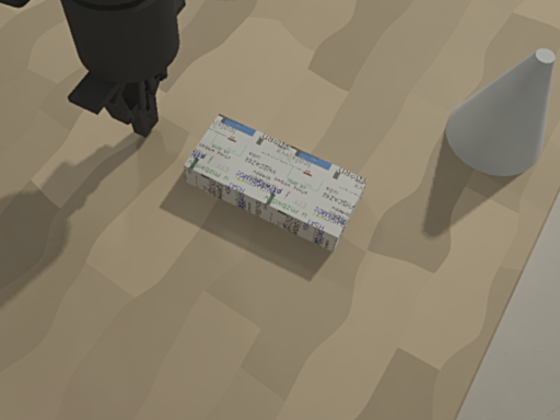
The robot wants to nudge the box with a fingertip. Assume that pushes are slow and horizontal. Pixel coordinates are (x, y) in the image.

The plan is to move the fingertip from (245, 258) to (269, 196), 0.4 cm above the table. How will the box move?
It slides along with almost no turn.
